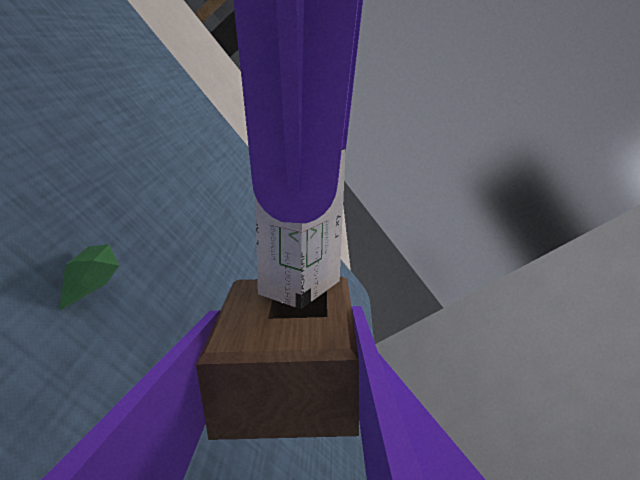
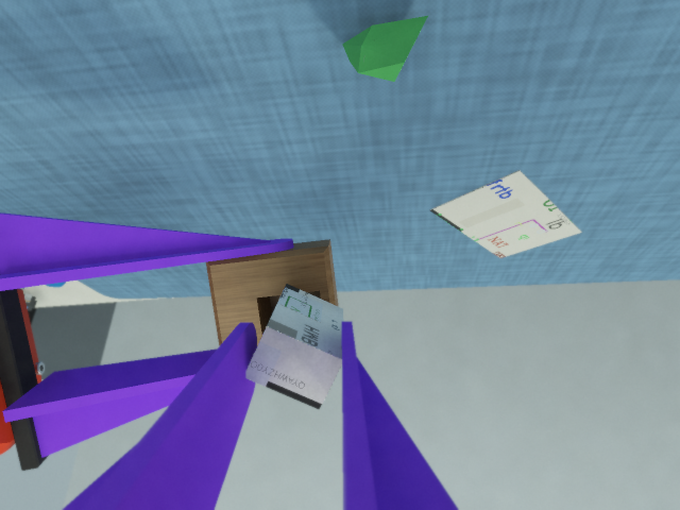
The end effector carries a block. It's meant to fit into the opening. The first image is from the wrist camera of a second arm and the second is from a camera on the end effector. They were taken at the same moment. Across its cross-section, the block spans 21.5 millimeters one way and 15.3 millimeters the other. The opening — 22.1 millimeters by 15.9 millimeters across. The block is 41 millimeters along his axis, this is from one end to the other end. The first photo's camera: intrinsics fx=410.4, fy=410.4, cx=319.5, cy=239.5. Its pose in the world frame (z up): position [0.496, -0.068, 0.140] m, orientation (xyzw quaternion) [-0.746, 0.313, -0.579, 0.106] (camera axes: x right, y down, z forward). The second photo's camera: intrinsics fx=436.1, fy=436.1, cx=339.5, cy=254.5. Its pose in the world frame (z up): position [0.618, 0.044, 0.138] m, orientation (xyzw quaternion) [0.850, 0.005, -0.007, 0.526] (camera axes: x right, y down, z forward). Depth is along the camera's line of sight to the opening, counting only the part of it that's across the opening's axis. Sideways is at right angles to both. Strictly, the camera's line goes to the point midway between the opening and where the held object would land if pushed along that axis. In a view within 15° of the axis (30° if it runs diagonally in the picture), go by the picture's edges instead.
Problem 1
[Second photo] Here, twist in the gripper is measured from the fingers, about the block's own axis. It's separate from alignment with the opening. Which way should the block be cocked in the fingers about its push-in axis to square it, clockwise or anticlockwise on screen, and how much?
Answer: anticlockwise, 26°
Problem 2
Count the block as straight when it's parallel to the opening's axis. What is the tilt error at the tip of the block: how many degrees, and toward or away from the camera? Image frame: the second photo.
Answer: 3° toward the camera
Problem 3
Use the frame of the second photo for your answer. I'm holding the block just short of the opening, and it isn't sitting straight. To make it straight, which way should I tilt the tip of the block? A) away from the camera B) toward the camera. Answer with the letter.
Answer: A
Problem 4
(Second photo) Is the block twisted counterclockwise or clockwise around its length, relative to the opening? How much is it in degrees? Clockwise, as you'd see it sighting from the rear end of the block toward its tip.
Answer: 32° clockwise
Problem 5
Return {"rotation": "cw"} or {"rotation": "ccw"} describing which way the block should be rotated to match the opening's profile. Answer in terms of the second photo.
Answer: {"rotation": "ccw"}
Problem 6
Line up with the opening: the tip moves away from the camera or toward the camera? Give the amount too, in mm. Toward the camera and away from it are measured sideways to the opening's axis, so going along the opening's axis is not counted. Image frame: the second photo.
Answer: 2.5 mm away
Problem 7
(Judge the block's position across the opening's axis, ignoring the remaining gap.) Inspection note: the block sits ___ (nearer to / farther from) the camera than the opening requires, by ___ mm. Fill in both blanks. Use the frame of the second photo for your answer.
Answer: Nearer to, 2.5 mm
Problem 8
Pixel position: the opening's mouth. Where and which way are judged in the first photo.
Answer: (299, 298)
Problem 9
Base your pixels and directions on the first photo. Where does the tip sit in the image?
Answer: (300, 287)
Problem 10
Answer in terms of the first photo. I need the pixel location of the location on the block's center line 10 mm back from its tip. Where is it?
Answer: (300, 257)
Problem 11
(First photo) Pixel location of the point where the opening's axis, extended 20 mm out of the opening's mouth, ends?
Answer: (295, 233)
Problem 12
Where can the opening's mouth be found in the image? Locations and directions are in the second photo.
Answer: (291, 316)
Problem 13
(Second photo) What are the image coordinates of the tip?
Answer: (305, 315)
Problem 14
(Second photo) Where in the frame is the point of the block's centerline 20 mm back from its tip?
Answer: (300, 337)
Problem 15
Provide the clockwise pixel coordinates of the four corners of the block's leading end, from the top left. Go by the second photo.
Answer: (286, 283), (343, 308), (324, 346), (268, 321)
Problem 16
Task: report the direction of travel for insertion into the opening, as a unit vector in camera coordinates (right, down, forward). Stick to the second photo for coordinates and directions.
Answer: [0.01, -0.14, 0.99]
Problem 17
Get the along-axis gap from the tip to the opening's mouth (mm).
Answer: 0.9
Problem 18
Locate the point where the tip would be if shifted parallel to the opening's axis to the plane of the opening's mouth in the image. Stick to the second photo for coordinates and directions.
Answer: (306, 314)
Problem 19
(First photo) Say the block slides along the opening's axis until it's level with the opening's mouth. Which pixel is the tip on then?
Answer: (300, 290)
